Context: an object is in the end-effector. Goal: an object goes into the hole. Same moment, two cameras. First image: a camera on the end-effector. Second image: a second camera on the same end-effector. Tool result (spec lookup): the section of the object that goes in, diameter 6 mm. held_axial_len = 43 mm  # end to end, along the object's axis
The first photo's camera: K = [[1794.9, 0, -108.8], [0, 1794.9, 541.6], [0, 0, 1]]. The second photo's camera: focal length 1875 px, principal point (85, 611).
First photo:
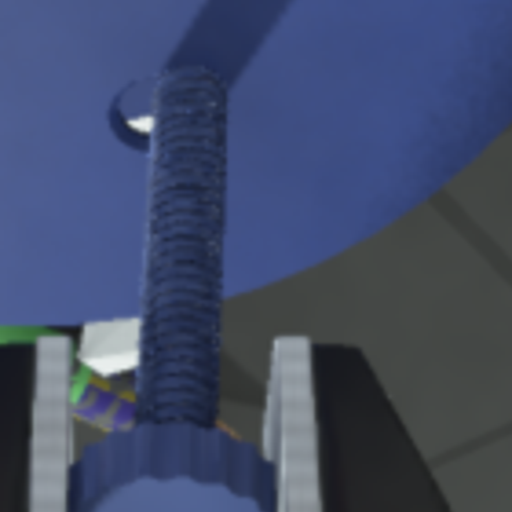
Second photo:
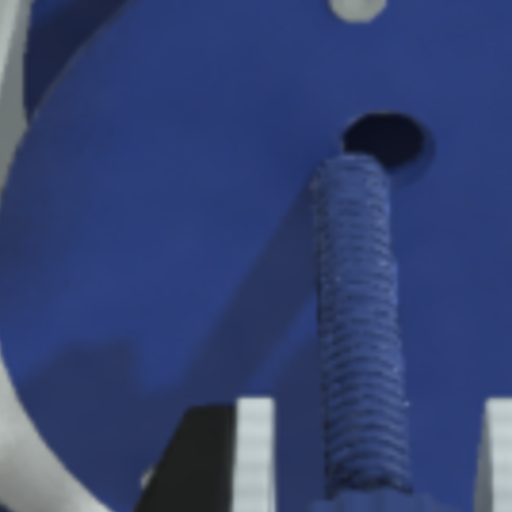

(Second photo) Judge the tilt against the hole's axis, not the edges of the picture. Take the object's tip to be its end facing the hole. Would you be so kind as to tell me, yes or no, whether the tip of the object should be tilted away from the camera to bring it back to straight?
No
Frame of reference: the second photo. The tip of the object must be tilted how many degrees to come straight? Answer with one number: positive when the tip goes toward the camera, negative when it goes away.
+2°
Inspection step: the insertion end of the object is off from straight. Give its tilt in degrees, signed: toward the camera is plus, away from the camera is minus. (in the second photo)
-2°
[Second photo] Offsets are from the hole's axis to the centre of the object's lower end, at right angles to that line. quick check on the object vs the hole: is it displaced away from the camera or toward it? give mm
away from the camera, 2.5 mm
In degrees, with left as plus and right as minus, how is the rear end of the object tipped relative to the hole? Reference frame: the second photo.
-2°
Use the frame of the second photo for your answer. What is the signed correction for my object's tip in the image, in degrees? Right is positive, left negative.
2°
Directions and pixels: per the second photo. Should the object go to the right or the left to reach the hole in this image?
The right
